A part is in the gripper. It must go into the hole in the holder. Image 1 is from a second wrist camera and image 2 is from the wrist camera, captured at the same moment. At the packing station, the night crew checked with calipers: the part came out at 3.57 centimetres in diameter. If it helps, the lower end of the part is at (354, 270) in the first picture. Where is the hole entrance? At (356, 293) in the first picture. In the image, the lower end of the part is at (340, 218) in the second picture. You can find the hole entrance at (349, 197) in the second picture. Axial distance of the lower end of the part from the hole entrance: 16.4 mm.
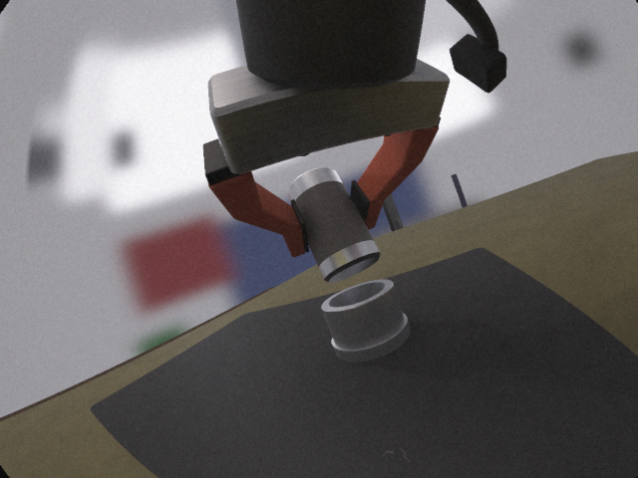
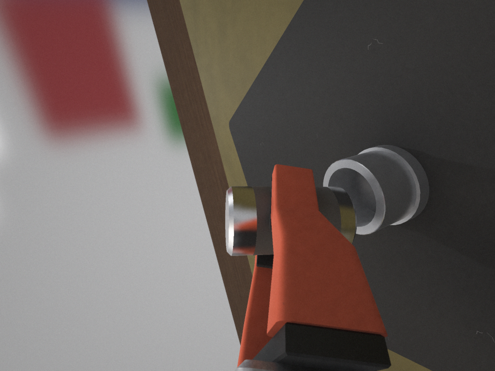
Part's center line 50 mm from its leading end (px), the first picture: (319, 199)
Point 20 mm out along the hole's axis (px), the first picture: (346, 264)
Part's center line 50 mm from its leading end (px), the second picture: (251, 220)
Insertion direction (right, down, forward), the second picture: [0.89, -0.25, 0.37]
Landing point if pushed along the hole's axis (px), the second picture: (362, 210)
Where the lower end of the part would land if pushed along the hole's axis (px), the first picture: (363, 296)

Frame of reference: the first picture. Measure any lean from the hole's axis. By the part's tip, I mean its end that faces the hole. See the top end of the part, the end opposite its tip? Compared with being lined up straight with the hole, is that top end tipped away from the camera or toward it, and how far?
Away from the camera, 20 degrees.

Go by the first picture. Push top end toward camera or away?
toward

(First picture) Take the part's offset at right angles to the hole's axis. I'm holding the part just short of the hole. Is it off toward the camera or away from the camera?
It's off toward the camera.

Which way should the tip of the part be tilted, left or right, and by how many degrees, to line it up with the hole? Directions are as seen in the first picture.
Left, 6 degrees

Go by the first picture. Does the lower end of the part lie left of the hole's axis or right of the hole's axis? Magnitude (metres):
Right, 0.0032 m

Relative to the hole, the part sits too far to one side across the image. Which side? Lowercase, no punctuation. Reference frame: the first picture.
right
